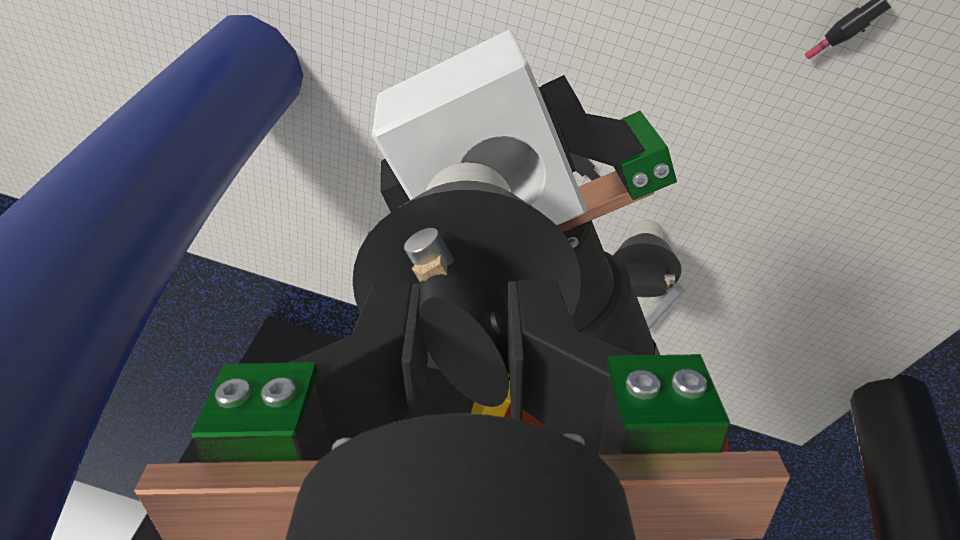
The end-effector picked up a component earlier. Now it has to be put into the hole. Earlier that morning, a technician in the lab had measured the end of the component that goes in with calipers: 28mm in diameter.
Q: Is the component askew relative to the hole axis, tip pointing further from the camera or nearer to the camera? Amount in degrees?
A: 1° further
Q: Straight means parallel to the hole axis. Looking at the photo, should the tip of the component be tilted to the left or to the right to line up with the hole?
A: To the left.
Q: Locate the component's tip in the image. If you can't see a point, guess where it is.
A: (468, 201)
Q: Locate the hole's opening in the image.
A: (501, 179)
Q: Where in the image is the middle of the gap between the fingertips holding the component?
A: (466, 320)
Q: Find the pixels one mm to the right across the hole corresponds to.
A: 3.0
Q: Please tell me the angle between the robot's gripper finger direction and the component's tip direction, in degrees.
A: 0
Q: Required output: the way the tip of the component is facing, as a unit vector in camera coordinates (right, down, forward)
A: [-0.01, -0.58, 0.82]
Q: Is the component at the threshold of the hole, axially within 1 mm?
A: No
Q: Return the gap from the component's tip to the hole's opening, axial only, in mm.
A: 11.1
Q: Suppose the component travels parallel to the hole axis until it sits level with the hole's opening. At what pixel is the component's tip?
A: (466, 184)
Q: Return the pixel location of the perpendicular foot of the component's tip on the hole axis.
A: (505, 194)
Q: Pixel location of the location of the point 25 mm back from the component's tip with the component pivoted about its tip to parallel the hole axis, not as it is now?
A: (474, 243)
